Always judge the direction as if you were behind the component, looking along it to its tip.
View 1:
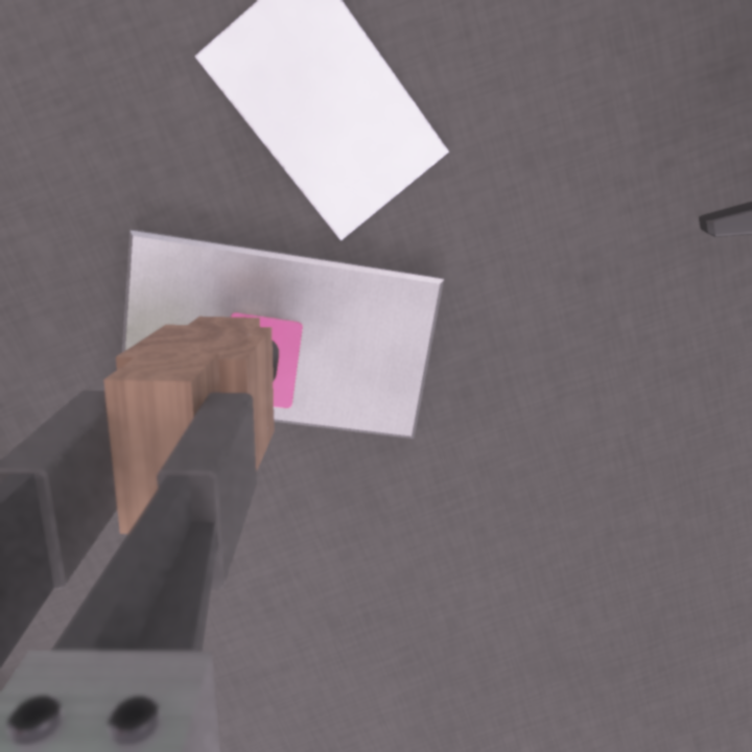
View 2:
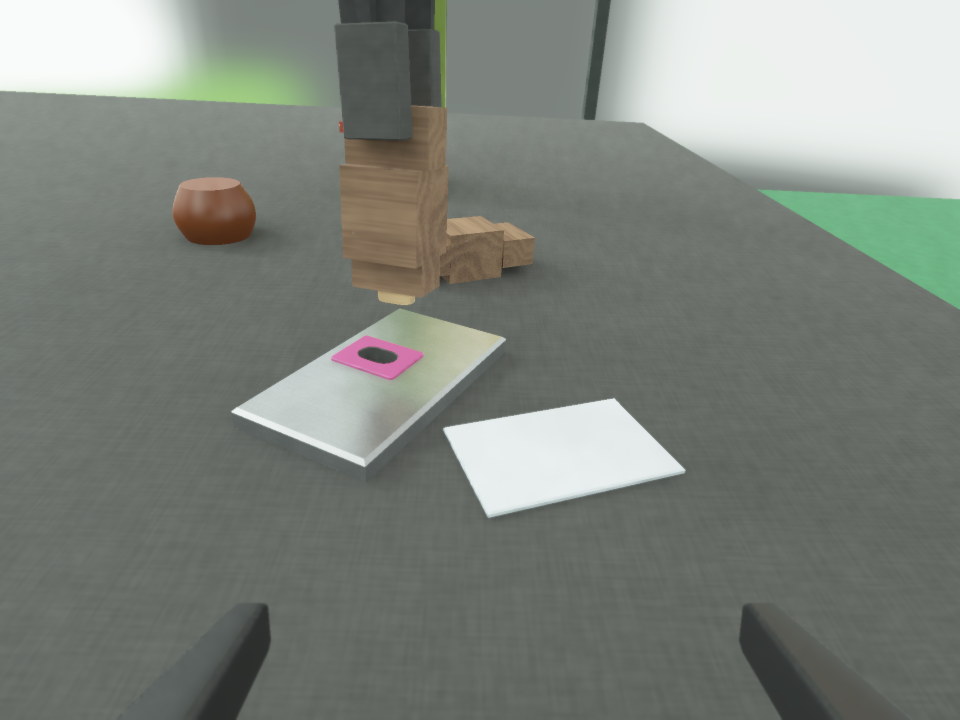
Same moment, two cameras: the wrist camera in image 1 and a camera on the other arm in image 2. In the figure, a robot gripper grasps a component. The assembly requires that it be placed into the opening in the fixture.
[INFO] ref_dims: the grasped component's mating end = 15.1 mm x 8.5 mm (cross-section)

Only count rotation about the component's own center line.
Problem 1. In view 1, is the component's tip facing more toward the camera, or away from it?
away
